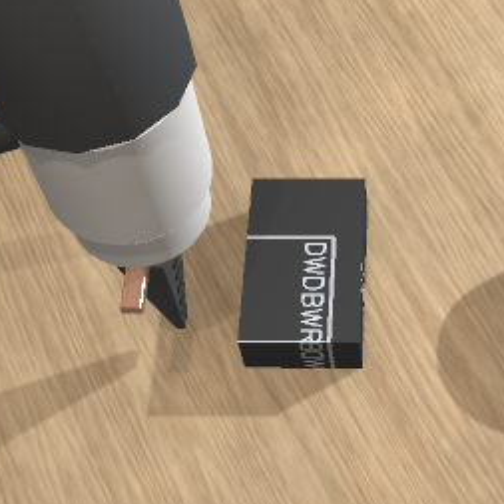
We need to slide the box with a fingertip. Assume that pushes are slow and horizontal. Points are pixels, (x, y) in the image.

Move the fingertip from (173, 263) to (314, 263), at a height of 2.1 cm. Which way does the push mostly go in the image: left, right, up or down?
right

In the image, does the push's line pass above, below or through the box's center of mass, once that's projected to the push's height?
Through it

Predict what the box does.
It slides along with almost no turn.
